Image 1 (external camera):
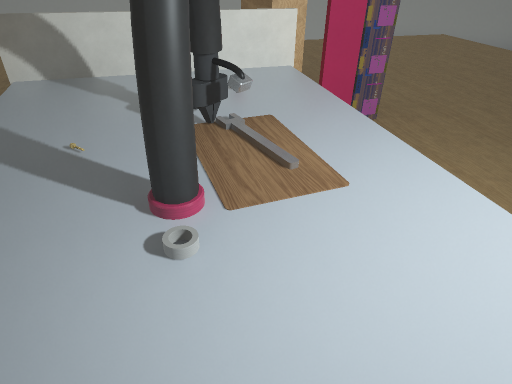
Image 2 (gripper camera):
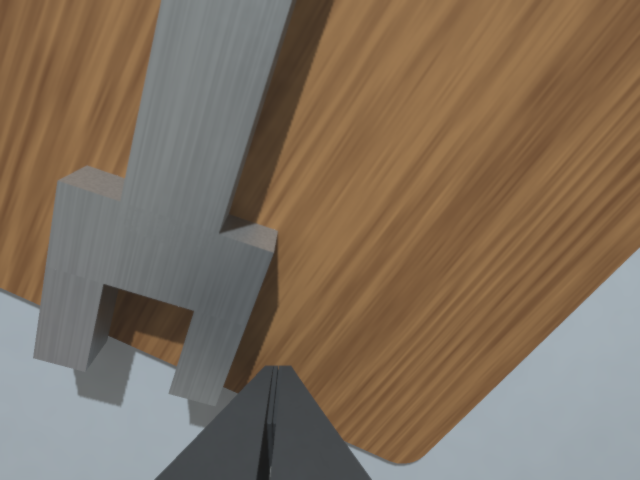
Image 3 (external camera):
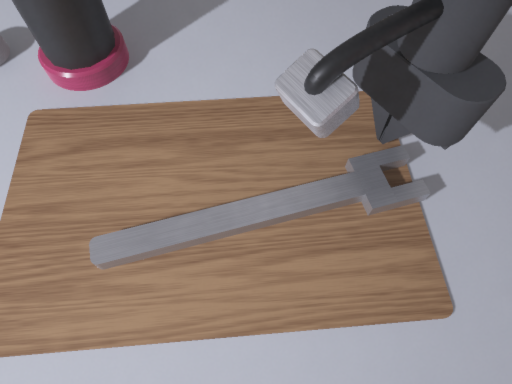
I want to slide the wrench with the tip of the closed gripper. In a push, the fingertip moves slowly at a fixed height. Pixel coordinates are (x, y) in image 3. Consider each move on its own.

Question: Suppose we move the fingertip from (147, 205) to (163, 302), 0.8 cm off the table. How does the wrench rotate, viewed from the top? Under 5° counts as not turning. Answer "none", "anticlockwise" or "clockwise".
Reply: anticlockwise

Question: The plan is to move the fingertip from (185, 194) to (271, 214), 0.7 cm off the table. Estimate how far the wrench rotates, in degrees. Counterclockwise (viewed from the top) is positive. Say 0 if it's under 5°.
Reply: 12

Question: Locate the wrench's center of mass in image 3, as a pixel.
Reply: (278, 207)

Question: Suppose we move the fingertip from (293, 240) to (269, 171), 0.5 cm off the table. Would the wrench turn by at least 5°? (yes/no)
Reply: yes

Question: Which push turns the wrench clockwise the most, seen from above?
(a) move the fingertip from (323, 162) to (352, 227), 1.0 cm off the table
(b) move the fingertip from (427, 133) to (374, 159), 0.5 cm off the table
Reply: (a)

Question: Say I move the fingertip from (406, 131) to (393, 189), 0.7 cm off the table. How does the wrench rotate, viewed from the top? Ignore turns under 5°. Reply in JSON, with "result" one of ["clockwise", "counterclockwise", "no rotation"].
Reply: {"result": "clockwise"}

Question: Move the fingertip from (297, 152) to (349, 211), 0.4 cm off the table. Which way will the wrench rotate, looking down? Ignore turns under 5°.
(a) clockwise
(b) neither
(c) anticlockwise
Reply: a

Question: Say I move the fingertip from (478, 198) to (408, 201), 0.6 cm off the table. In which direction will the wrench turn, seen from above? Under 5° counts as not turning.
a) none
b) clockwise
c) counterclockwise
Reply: a

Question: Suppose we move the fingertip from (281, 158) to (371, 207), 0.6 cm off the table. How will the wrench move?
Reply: It slides, and turns clockwise by about 15° (seen from above).
